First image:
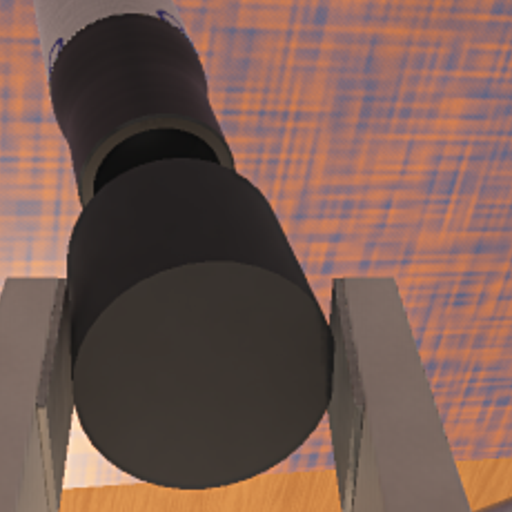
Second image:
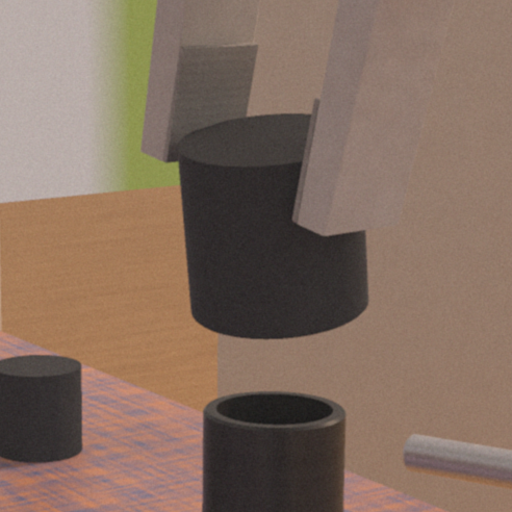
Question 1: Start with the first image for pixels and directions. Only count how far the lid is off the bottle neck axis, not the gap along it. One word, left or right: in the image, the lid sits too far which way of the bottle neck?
left
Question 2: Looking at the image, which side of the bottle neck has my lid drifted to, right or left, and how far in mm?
Left, 0.7 mm
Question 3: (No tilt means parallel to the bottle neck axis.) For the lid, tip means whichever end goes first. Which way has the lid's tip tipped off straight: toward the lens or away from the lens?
Away from the lens, by 10°.
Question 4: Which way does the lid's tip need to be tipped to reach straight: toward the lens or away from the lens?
Toward the lens, by 10°.
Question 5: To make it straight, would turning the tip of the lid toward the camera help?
Yes
